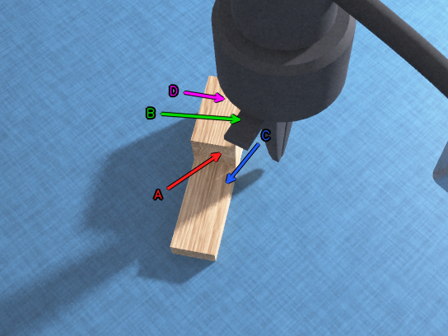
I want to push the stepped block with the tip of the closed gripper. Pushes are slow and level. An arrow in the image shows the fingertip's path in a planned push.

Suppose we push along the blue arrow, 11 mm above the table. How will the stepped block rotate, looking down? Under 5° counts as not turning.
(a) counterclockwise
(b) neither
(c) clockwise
c
